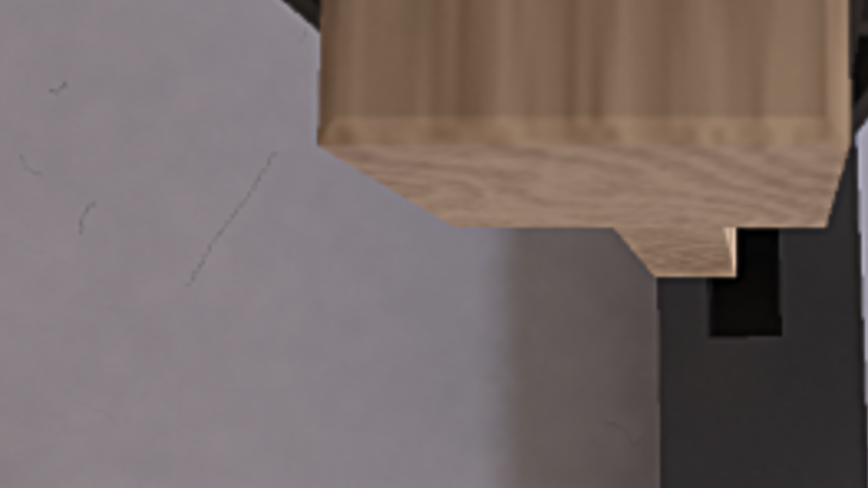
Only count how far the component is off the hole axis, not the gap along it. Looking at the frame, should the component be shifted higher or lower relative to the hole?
Lower
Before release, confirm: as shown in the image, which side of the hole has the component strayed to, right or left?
Left
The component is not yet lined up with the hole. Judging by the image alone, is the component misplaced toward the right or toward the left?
Toward the left
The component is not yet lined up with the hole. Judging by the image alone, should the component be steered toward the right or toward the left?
Toward the right
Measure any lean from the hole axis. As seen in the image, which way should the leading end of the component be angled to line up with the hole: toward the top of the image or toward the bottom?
bottom
